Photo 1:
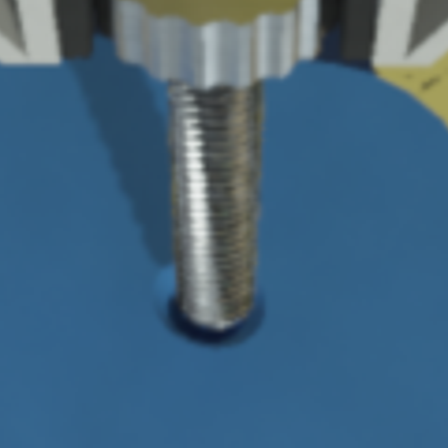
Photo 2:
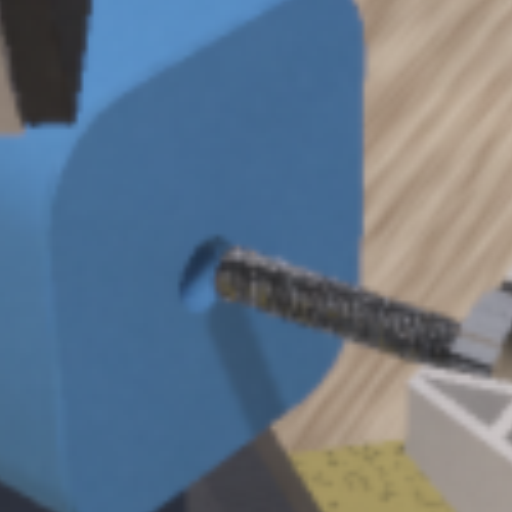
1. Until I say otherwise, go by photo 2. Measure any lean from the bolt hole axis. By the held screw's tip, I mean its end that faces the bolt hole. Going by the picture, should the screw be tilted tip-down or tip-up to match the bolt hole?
tip-up
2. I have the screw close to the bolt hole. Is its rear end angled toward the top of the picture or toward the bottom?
Top
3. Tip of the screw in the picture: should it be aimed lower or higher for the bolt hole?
higher
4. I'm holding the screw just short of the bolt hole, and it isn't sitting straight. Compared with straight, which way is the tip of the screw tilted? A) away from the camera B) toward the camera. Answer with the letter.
B
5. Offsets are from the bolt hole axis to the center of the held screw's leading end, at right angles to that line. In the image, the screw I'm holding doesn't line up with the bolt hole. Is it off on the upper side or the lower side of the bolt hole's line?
upper
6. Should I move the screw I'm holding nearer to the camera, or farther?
I should move it farther.
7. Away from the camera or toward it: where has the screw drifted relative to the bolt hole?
Toward it
